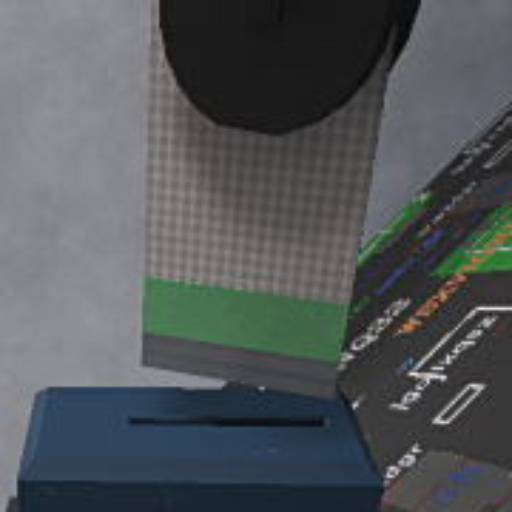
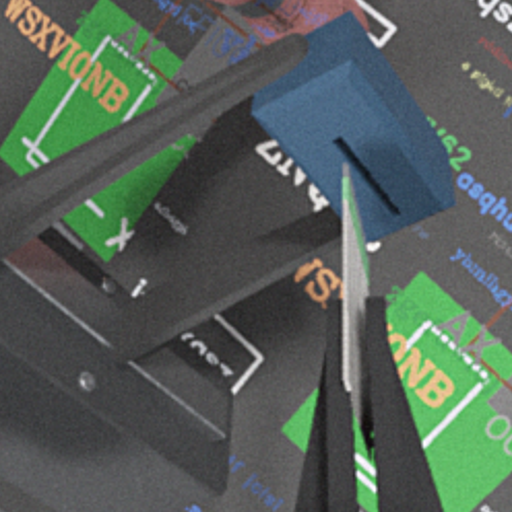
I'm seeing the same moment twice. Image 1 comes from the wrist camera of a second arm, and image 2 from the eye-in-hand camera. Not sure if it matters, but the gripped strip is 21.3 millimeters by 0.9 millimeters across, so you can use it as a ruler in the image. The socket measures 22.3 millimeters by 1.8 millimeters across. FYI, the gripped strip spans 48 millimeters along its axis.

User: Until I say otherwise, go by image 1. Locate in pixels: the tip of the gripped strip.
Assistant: [235, 380]
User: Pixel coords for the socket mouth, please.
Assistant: [227, 421]
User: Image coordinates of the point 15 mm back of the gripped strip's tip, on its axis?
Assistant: [248, 238]
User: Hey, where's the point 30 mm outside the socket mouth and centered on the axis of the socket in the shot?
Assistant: [253, 135]
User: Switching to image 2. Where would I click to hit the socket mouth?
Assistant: [368, 179]
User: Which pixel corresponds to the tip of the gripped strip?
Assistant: [355, 208]
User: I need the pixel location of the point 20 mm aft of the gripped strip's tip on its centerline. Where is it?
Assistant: [357, 285]
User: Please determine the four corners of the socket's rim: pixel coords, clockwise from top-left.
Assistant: [332, 141], [341, 137], [402, 215], [393, 219]
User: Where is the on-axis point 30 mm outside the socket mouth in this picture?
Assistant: [372, 294]
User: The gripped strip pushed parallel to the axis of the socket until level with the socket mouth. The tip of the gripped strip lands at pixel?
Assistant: [355, 186]
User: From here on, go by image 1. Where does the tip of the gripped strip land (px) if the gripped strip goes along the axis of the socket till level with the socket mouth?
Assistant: [230, 433]
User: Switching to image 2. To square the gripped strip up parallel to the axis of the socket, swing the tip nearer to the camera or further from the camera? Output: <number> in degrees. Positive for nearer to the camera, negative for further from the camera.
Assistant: 0
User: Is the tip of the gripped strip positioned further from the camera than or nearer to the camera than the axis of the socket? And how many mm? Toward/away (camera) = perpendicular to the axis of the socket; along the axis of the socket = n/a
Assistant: 2 mm further
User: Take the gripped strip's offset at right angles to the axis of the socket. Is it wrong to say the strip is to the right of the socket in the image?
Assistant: Yes
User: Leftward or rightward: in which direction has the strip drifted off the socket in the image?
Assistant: Leftward
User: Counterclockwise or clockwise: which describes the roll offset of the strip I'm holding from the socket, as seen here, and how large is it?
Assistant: Clockwise, 22°.
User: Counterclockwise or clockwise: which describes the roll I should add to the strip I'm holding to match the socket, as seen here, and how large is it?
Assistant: Counterclockwise, 22°.
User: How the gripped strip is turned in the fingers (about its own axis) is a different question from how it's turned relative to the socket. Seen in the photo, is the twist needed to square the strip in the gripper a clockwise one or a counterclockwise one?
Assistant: It's a clockwise twist.
